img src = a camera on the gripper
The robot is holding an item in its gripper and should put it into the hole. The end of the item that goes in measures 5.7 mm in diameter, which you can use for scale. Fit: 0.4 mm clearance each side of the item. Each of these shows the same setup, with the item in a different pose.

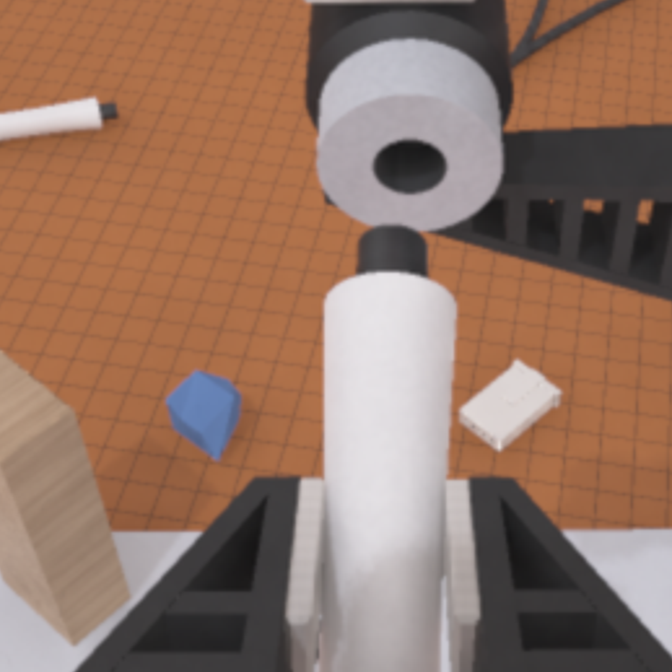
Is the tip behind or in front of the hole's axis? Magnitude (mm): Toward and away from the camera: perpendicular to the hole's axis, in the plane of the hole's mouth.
1.2 mm in front
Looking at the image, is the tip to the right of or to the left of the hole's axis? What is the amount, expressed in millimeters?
1.5 mm left
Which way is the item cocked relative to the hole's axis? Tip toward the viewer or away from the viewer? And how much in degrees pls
9° toward
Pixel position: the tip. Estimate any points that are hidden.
[392, 243]
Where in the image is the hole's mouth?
[410, 167]
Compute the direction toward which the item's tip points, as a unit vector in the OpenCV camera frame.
[0.00, -0.87, 0.49]
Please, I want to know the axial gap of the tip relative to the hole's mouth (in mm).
10.2

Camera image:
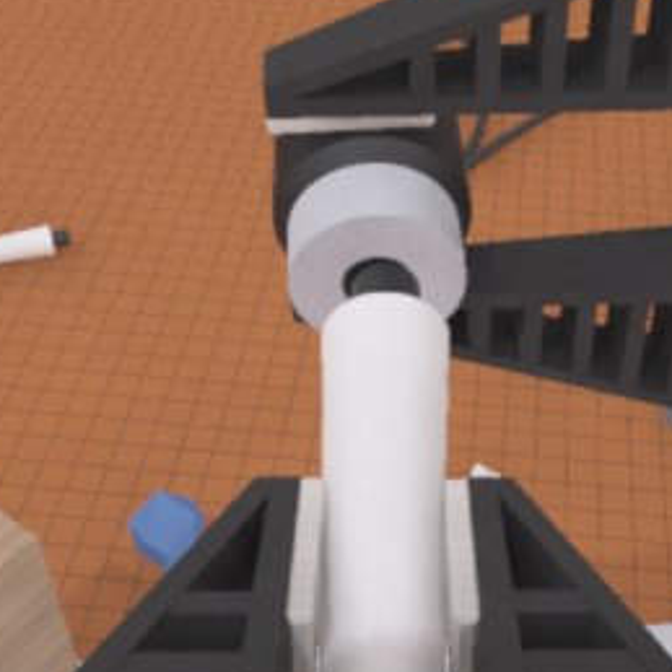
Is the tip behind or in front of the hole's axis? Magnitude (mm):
4.6 mm in front
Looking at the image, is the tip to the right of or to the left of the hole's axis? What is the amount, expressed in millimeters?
0.7 mm right
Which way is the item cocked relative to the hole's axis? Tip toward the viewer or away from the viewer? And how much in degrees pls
1° away
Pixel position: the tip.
[386, 287]
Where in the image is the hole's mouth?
[377, 283]
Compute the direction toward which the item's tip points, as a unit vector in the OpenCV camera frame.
[-0.04, -0.72, 0.69]
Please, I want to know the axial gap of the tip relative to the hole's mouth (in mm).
5.4

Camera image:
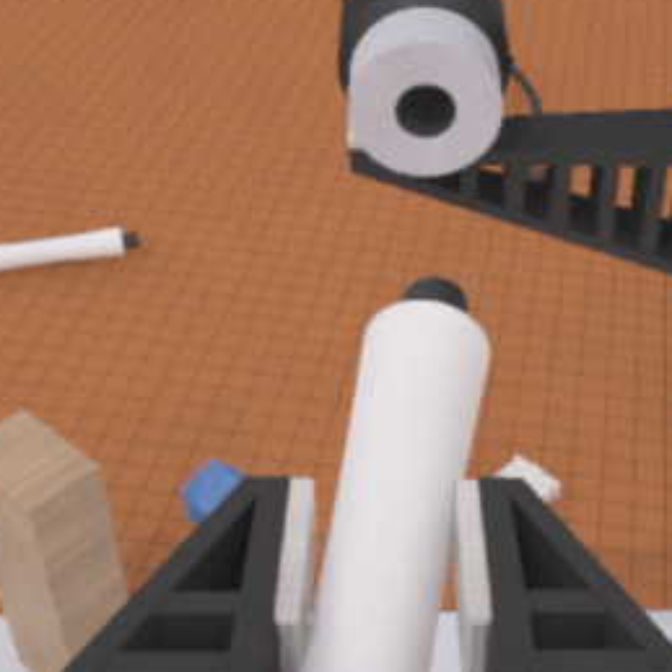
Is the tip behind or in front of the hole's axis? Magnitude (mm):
0.0 mm
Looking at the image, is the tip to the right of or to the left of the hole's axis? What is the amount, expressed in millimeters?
0.3 mm right
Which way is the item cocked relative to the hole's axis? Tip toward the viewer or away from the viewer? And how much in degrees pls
1° away
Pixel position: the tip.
[435, 301]
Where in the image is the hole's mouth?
[425, 111]
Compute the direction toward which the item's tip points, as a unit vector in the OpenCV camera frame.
[0.11, -0.67, 0.73]
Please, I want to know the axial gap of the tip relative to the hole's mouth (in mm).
30.8

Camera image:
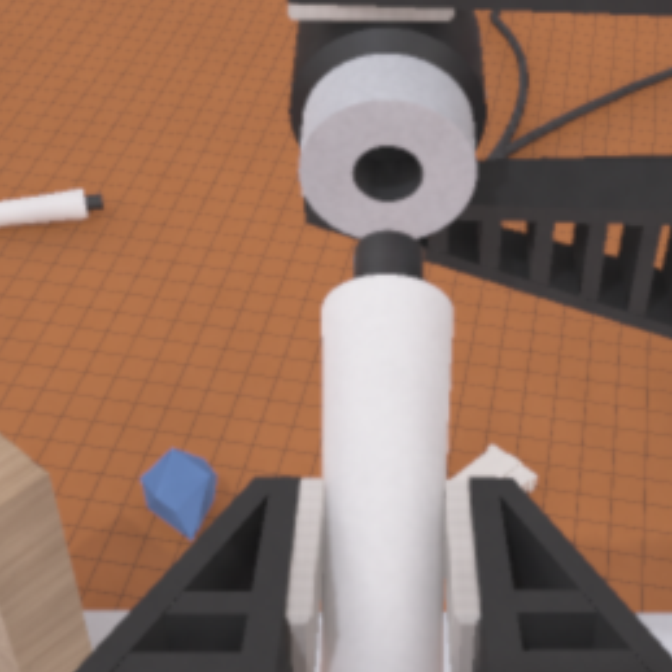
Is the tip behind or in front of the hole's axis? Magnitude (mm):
2.7 mm in front
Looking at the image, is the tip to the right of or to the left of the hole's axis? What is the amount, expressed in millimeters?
0.1 mm right
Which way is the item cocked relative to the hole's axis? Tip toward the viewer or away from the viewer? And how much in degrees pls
12° toward
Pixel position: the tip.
[388, 250]
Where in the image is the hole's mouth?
[388, 174]
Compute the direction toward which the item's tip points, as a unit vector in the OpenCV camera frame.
[-0.02, -0.85, 0.53]
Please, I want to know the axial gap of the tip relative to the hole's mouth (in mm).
13.6

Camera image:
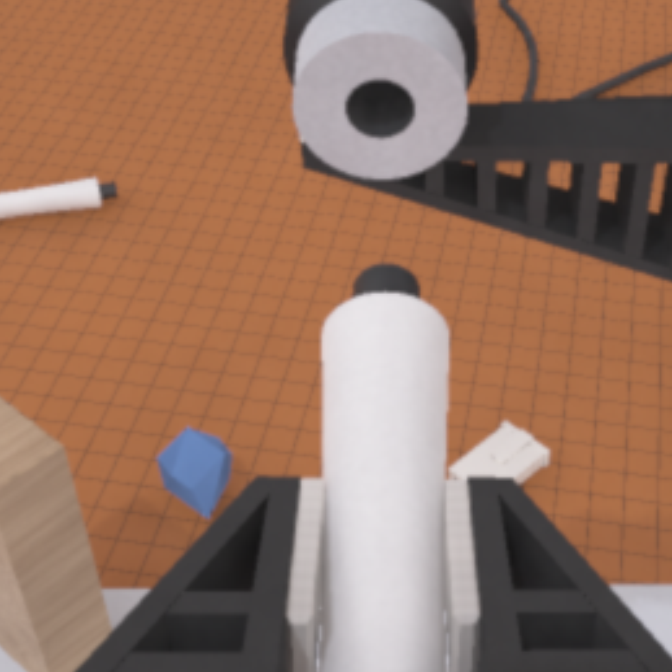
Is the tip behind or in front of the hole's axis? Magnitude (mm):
5.1 mm behind
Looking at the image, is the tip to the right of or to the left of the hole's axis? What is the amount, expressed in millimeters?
0.7 mm right
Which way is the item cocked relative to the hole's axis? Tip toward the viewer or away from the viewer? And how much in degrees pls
0°
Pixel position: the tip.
[386, 287]
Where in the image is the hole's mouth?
[380, 109]
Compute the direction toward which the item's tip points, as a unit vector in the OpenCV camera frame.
[-0.04, -0.72, 0.69]
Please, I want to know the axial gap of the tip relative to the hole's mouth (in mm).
18.7

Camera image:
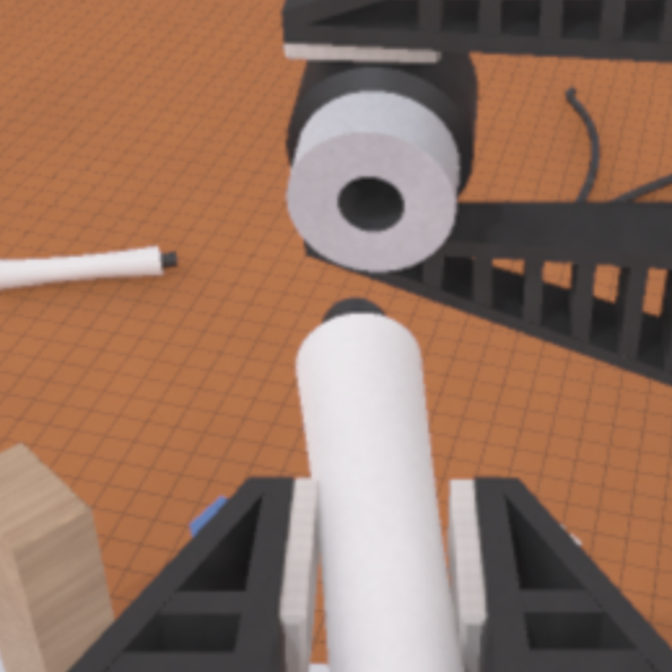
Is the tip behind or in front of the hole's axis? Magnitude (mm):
1.6 mm behind
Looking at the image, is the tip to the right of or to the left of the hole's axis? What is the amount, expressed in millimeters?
0.3 mm right
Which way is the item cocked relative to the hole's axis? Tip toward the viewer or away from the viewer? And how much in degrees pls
8° away
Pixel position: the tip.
[354, 323]
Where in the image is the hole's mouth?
[371, 204]
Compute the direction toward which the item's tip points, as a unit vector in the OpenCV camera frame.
[-0.14, -0.59, 0.80]
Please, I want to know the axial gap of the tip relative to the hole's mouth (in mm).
15.5

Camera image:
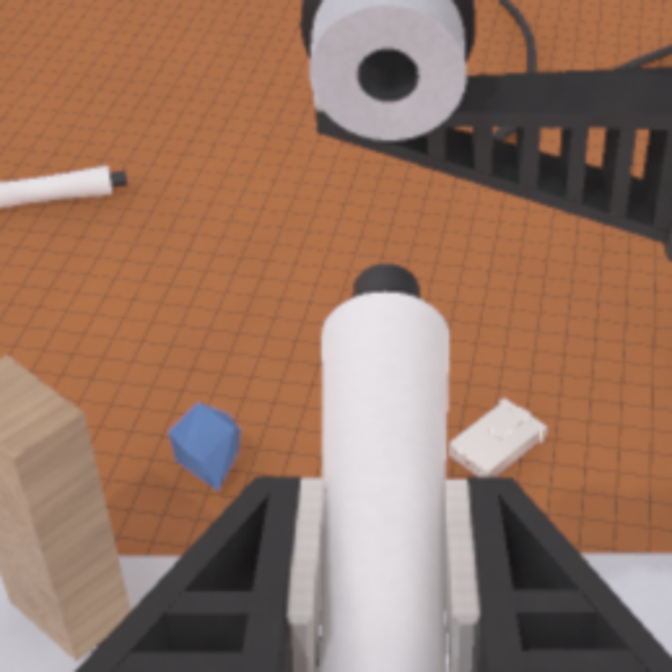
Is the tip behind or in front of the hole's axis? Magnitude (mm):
0.0 mm
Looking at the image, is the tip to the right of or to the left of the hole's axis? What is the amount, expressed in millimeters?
0.0 mm
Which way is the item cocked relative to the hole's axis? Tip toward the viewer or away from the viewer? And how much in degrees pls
0°
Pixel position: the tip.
[386, 287]
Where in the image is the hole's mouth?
[388, 75]
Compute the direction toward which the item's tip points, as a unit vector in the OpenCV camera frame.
[-0.04, -0.72, 0.69]
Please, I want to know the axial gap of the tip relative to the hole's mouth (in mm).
32.1

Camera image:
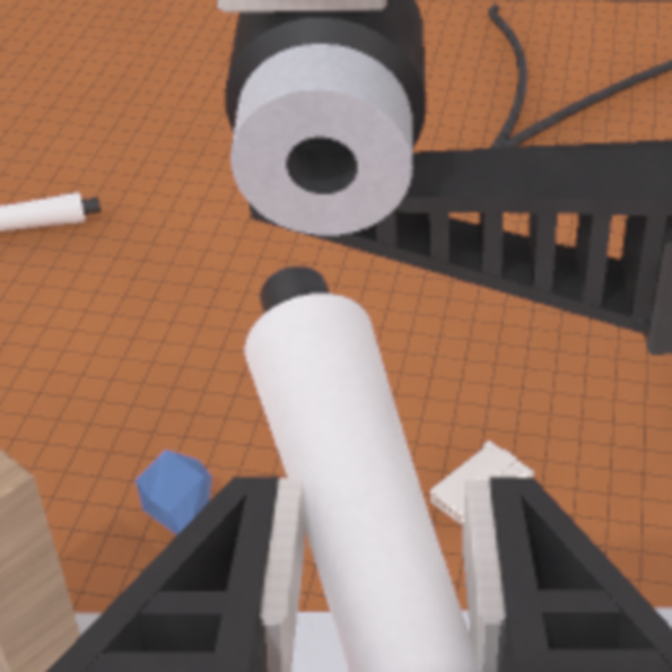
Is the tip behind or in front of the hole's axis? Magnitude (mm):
2.9 mm behind
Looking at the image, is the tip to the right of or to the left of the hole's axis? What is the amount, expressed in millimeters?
1.7 mm left
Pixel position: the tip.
[292, 289]
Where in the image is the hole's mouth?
[322, 166]
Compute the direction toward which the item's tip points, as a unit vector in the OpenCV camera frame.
[-0.30, -0.71, 0.64]
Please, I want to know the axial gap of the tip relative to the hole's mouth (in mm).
13.4
